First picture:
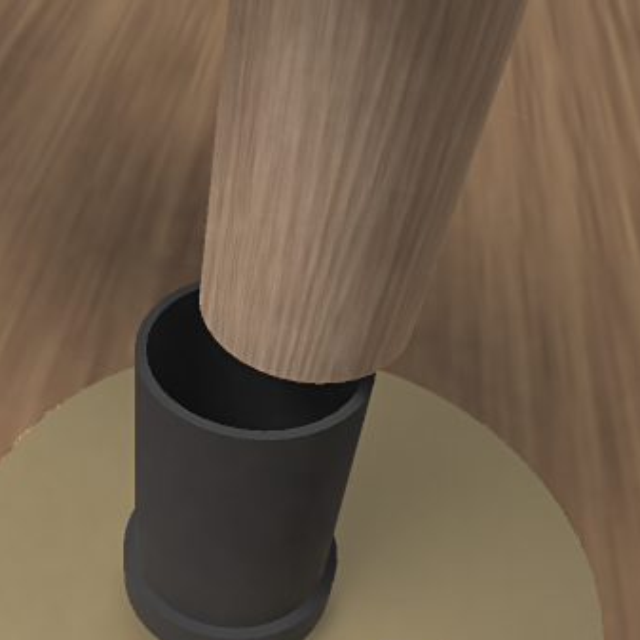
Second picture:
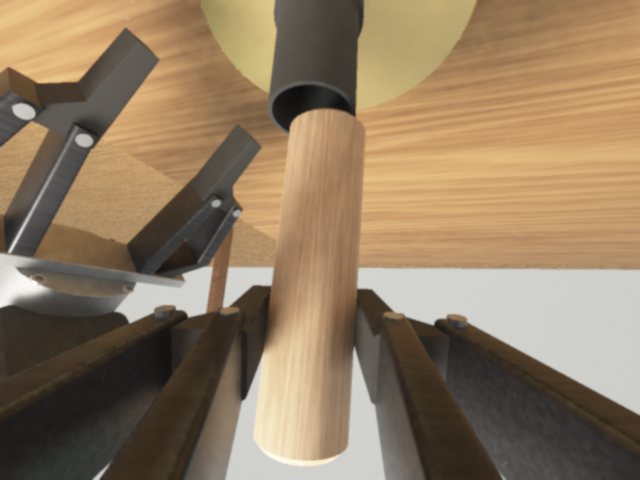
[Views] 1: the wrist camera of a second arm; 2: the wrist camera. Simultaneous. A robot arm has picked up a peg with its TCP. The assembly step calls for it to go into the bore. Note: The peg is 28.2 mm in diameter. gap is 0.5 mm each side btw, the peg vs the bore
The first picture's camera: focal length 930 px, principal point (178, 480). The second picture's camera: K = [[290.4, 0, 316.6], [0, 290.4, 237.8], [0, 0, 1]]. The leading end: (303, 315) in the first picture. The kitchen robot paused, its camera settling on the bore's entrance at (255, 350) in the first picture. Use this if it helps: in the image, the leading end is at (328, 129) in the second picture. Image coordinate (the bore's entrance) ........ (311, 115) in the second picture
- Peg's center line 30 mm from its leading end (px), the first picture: (349, 107)
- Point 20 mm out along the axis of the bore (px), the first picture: (272, 221)
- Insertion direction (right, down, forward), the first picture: [-0.03, 0.64, 0.77]
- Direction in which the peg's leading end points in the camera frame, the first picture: [-0.06, 0.60, 0.79]
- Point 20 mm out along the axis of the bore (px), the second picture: (308, 164)
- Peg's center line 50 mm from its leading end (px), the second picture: (316, 260)
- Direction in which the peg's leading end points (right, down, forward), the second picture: [0.09, -0.97, 0.21]
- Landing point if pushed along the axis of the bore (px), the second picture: (328, 122)
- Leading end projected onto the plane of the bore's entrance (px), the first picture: (300, 332)
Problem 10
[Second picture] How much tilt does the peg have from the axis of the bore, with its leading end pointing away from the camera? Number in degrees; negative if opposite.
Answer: -3
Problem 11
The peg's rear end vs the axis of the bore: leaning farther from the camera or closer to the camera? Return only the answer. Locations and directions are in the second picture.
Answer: Farther
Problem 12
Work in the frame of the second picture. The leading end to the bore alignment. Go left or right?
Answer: Left
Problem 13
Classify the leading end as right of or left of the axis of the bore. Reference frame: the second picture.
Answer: Right
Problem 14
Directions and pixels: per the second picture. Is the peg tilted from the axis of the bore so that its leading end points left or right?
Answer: Right
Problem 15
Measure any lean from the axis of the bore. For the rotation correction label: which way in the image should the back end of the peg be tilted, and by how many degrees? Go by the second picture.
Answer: Right, 2°
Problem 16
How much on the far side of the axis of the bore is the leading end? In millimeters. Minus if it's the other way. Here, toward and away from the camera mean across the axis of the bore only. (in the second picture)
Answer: +4
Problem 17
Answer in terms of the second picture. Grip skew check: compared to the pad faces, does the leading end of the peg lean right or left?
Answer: Right
